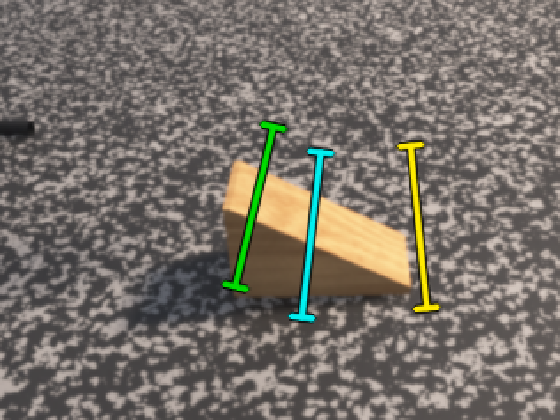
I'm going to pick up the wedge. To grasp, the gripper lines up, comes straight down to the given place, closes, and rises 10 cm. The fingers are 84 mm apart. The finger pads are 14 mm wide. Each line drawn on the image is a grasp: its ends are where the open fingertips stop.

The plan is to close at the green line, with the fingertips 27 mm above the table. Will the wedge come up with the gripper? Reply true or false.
true
